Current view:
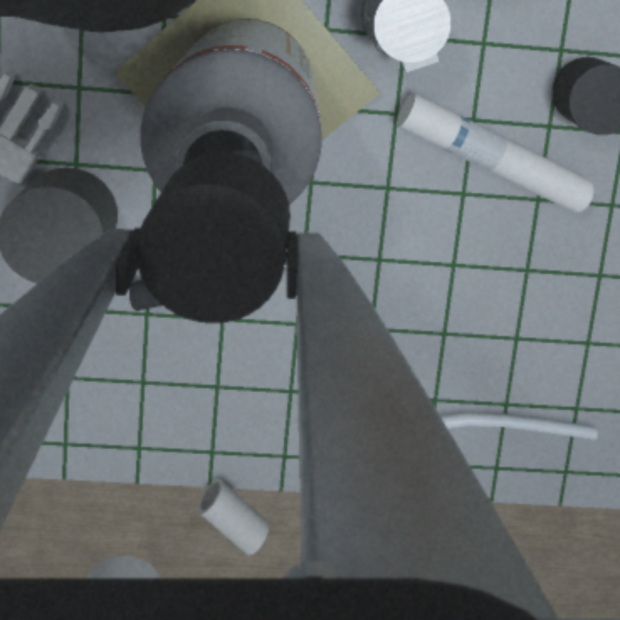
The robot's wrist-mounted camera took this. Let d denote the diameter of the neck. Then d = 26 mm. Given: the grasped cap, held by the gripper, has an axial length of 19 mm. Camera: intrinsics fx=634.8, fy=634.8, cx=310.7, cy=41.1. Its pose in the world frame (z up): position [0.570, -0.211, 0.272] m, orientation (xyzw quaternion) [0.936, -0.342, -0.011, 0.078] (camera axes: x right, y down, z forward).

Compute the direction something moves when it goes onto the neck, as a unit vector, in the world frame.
[0.00, 0.00, -1.00]
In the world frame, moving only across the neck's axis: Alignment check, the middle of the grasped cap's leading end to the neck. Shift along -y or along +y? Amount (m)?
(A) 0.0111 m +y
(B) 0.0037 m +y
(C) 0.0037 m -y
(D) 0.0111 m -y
B
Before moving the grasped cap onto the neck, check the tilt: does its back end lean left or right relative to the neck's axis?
left
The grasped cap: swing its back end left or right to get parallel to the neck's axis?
right
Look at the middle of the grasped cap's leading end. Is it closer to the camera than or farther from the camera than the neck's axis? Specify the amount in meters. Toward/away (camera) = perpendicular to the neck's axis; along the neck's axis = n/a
0.0016 m farther
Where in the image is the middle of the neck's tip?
[223, 168]
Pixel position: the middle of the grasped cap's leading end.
[224, 214]
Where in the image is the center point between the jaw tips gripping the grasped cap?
[215, 243]
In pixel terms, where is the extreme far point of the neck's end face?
[211, 211]
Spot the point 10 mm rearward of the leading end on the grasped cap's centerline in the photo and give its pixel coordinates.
[217, 235]
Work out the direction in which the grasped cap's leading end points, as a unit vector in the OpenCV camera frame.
[0.02, -0.17, 0.98]
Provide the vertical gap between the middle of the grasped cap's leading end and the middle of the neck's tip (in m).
0.0239
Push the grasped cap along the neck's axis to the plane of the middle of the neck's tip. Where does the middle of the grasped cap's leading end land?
[233, 176]
